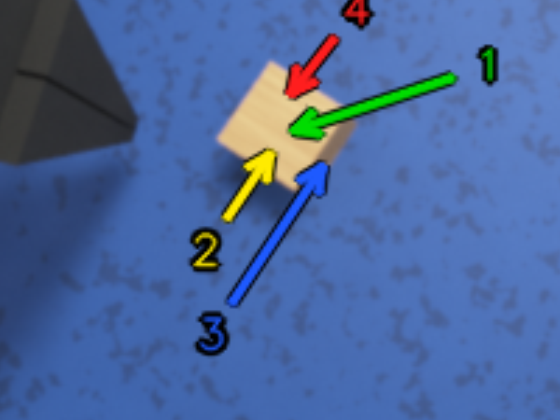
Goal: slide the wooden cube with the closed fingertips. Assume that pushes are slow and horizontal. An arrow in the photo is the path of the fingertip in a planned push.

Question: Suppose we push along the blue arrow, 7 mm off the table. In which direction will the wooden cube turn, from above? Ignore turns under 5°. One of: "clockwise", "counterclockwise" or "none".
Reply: counterclockwise
